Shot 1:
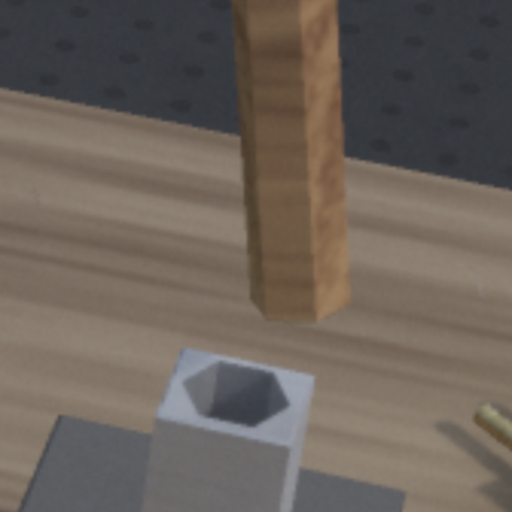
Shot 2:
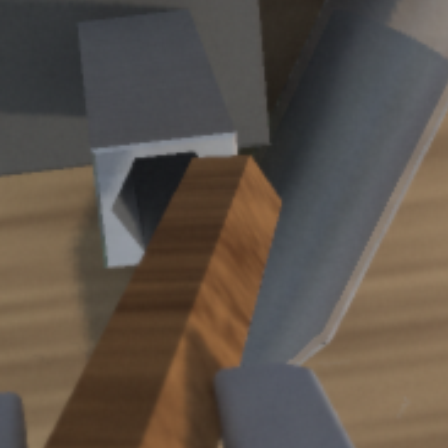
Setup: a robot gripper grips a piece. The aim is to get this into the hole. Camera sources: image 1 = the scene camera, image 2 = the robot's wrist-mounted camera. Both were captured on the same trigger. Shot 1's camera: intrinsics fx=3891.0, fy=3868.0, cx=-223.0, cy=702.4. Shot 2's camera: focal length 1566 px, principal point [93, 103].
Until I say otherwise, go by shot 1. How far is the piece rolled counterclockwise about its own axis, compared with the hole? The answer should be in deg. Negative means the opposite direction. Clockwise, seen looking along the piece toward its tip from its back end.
-1
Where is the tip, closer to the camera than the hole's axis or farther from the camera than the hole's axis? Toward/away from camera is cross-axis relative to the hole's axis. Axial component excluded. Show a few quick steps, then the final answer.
Shot 1: tip at [300, 303], hole at [236, 393]
Shot 2: tip at [225, 203], hole at [169, 202]
Let g be the gap along the axis, d the offset away from shot 1's camera, and s the offset to the right in shot 1
s ≈ 4.9 mm
In shot 1 it looks 10.0 mm out along the axis: 0.8 g + 0.6 d = 10.0
In shot 2 it looks 1.1 mm out along the axis: 0.37 g - 0.93 d = 1.1
Solving: g = 10.3 mm, d = 2.9 mm
=> Farther
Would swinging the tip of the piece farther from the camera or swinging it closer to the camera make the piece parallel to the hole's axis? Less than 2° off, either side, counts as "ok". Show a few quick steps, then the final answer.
If it were straight, the piece would be seen about 55° from end-on
It's seen about 63° from end-on
Its back end leans 63 - 55 = 8° farther from the camera, so its tip points closer to the camera
=> Farther
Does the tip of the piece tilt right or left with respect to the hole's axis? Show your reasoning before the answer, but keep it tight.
Tip at [300, 303]
30 mm back along its center line: [285, 28]
If it were straight, that would be at [343, 52]
The difference has a component of 61.5 px left
At about 10.42 px/mm, that's 61.5 / 10.42 = 5.9 mm
Its back end leans asin(5.9 / 30) = 11° that way, so its tip points right
=> Right
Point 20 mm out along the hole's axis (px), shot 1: [261, 234]
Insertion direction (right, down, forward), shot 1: [-0.05, 0.74, 0.67]
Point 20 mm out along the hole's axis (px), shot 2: [189, 289]
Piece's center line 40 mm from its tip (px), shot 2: [161, 367]
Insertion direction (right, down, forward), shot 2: [-0.04, -0.31, 0.95]
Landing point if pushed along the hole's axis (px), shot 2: [213, 164]
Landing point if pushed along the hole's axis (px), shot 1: [286, 384]
